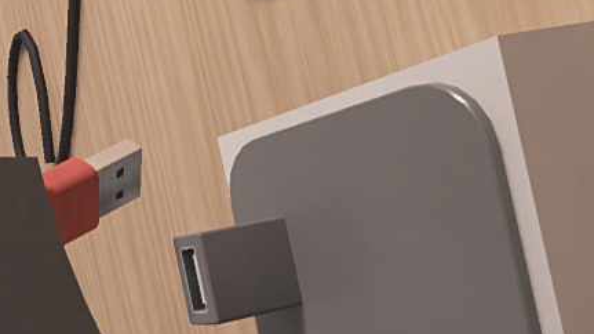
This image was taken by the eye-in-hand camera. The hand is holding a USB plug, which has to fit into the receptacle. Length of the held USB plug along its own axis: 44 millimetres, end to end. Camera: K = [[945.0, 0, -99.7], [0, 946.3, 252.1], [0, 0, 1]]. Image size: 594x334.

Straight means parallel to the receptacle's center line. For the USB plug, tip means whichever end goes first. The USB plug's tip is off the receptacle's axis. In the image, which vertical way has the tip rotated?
Up

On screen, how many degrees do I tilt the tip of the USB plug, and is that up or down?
15°, down

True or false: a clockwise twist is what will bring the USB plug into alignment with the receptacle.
False

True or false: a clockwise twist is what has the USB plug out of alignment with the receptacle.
True

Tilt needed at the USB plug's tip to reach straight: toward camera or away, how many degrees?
Toward, 5°

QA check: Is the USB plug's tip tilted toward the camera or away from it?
The tip is tilted 5° away from the camera.

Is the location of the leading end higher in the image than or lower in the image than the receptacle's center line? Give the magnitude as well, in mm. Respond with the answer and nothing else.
23.7 mm higher

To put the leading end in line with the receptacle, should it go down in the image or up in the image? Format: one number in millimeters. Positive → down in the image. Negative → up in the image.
23.7

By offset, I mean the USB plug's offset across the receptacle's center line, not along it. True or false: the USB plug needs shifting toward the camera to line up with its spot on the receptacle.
True
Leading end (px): (134, 167)
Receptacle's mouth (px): (193, 280)
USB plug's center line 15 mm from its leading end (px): (74, 198)
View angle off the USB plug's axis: 57°
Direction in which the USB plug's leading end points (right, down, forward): [0.85, -0.43, 0.32]
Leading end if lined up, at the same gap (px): (174, 284)
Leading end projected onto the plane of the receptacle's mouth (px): (153, 164)
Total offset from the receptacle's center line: 24.5 mm
